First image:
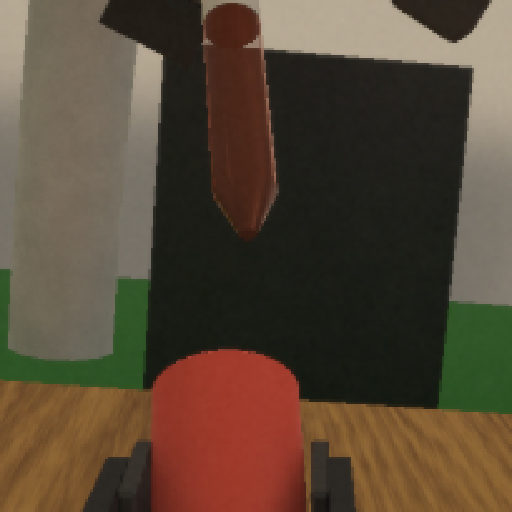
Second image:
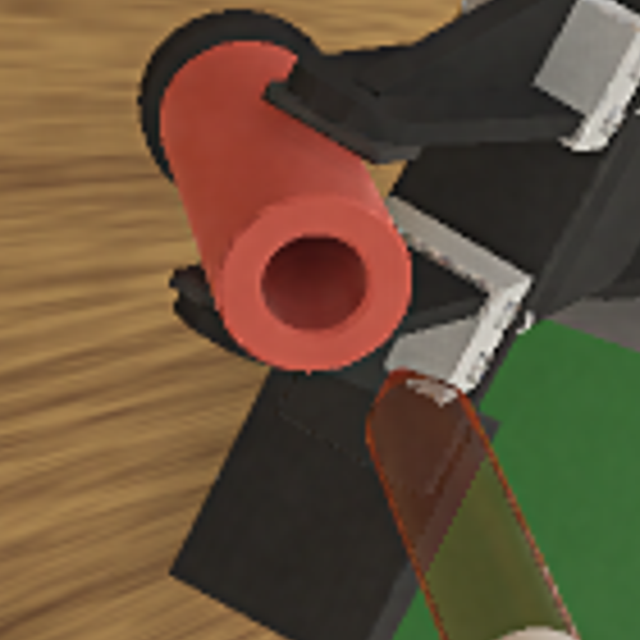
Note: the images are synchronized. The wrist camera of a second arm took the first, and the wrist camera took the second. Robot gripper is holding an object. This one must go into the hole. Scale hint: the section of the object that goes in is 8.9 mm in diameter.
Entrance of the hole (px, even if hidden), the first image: (225, 391)
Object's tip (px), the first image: (248, 234)
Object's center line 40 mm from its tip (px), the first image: (232, 39)
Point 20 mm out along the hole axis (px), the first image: (221, 266)
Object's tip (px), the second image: (400, 379)
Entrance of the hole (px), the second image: (316, 286)
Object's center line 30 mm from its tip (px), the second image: (483, 577)
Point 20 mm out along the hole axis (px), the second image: (358, 388)
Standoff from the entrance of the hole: 24.4 mm
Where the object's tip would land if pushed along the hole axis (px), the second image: (344, 255)
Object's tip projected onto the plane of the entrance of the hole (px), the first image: (256, 385)
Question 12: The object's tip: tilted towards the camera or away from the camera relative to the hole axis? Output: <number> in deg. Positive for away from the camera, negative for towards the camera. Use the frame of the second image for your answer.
-1
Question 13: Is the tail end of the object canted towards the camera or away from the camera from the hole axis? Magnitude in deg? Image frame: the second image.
Away, 1 degree
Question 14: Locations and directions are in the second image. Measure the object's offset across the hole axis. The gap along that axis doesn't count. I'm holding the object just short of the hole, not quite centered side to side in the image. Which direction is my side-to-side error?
Rightward.
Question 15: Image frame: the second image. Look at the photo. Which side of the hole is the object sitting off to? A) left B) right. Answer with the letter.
B
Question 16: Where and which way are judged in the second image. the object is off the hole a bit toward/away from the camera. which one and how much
toward, 1.8 mm
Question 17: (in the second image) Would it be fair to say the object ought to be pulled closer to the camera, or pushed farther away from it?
pushed
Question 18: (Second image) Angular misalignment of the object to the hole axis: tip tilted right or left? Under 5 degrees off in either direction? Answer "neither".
neither
